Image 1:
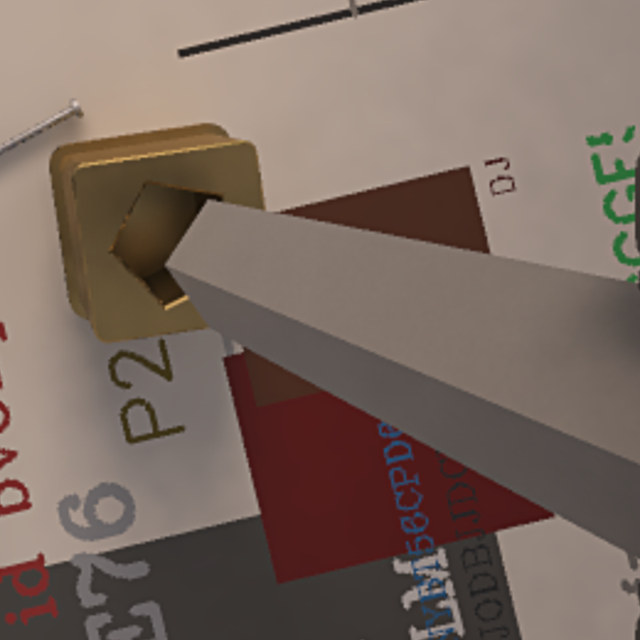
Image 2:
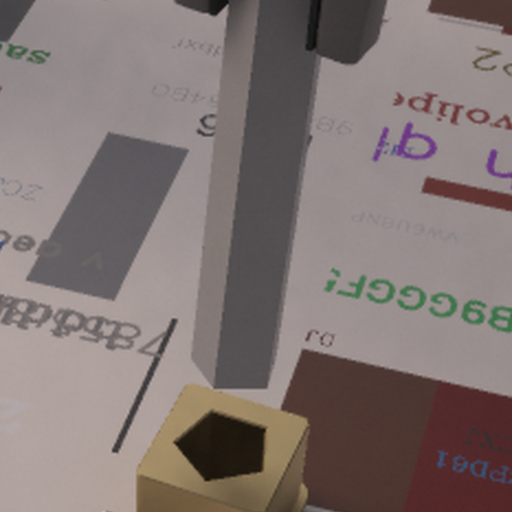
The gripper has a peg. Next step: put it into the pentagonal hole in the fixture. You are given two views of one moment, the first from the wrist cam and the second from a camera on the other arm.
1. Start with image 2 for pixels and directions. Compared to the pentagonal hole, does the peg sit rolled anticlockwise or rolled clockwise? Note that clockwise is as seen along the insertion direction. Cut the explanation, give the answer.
clockwise
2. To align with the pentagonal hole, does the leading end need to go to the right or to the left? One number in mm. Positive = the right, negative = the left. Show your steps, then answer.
Leading end at (235, 367), pentagonal hole at (224, 445)
Gap along the axis ≈ 21.4 mm
Pushed straight in, it lands at (229, 436)
Its miss has a component of 4.3 px to the right
Scale that way ≈ 4.49 px/mm
Offset = 4.3 / 4.49 = 1.0 mm
Answer: -1.0
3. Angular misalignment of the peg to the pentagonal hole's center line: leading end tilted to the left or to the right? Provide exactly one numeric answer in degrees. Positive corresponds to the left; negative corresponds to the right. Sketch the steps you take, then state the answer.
Leading end at (235, 367)
50 mm back along its center line: (263, 150)
If it were straight, that would be at (251, 173)
The difference has a component of 10.1 px to the right
At about 5.32 px/mm, that's 10.1 / 5.32 = 1.9 mm
Its rear end leans asin(1.9 / 50) = 2° that way, so its leading end points to the left
Answer: +2
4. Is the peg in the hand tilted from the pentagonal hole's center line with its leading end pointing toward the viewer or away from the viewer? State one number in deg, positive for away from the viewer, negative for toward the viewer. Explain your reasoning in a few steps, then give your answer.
Leading end at (235, 367)
50 mm back along its center line: (263, 150)
If it were straight, that would be at (251, 173)
The difference has a component of 26.6 px away from the viewer
At about 3.28 px/mm, that's 26.6 / 3.28 = 8.1 mm
Its rear end leans asin(8.1 / 50) = 9° that way, so its leading end points toward the viewer
Answer: -9
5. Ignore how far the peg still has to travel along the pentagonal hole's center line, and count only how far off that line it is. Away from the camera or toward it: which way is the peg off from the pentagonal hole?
away
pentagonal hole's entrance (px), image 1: (176, 242)
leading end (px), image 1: (228, 263)
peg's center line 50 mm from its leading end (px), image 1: (463, 344)
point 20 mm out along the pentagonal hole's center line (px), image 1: (204, 264)
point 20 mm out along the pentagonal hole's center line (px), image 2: (229, 381)
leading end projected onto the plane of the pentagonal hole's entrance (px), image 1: (194, 239)
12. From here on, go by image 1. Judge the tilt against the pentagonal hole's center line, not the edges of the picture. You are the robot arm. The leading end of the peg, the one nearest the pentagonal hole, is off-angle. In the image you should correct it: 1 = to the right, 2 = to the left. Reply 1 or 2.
1
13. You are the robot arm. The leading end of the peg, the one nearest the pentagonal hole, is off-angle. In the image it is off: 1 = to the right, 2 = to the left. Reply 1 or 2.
2
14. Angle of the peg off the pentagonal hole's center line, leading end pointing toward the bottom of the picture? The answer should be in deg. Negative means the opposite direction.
+2
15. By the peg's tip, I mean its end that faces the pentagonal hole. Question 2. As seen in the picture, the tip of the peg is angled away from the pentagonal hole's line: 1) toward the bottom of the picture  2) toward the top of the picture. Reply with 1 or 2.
1
